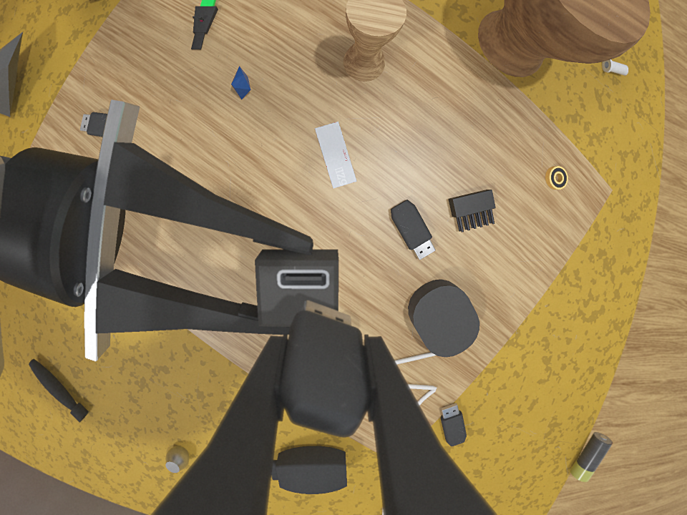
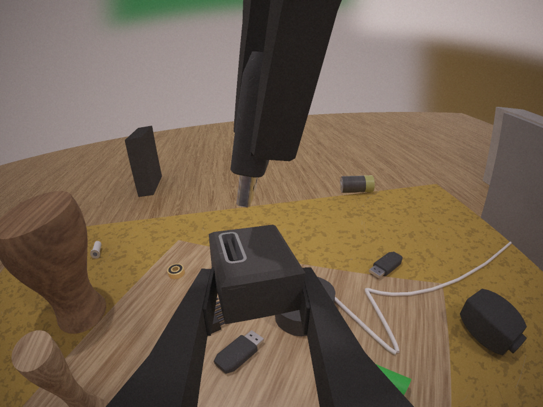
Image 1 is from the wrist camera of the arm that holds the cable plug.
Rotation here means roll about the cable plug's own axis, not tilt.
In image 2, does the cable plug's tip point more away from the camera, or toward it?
Away
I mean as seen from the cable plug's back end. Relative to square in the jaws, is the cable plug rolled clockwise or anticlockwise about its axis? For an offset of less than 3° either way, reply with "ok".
Clockwise
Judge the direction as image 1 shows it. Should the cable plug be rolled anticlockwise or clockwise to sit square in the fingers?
Anticlockwise
